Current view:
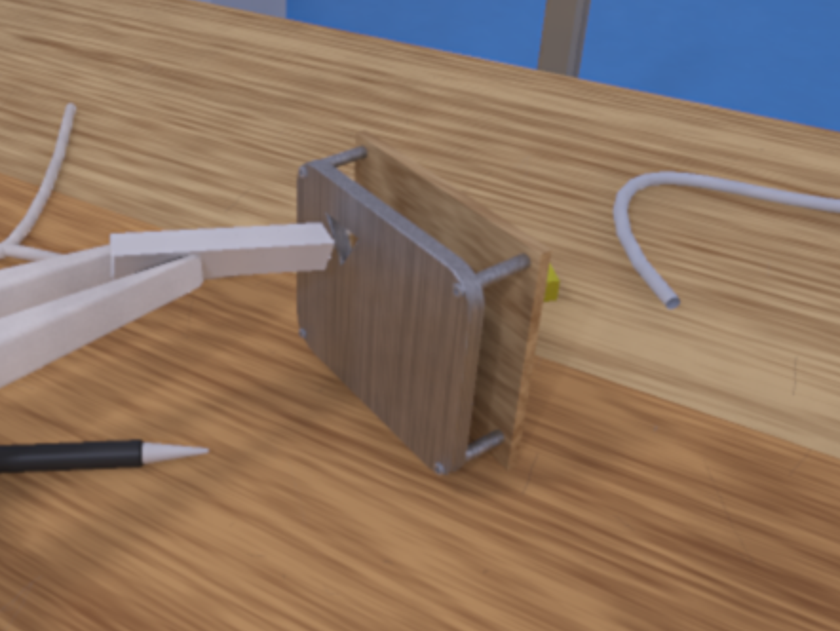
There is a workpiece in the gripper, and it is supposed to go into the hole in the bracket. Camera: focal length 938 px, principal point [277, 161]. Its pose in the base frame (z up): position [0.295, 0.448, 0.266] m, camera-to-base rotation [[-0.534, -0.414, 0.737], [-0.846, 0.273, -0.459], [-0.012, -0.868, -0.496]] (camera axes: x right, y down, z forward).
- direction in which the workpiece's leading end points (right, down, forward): [0.97, -0.04, 0.23]
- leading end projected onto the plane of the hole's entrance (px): [342, 239]

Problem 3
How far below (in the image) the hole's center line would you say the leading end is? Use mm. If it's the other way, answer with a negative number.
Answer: 0
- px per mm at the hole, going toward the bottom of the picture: 2.8
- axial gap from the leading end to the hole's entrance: 6 mm

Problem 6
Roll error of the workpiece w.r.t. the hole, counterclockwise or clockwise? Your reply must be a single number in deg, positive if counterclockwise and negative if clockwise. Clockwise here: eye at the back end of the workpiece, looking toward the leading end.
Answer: 7.2

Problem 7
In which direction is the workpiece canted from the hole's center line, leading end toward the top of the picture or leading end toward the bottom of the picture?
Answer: down
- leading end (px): [327, 245]

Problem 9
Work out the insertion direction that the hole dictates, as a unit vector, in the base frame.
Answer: [0.00, -1.00, 0.00]
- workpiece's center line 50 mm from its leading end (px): [189, 253]

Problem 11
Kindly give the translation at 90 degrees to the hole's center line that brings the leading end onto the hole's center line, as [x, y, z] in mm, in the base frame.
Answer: [0.1, 0.0, 0.0]

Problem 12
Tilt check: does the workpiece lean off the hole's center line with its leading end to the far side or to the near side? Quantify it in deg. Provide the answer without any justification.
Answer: near side, 11.5°

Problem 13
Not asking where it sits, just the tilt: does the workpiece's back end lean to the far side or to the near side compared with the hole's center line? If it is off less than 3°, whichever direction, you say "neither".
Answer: far side
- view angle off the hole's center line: 60.6°

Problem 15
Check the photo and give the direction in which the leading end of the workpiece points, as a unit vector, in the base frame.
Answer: [-0.33, -0.94, -0.10]
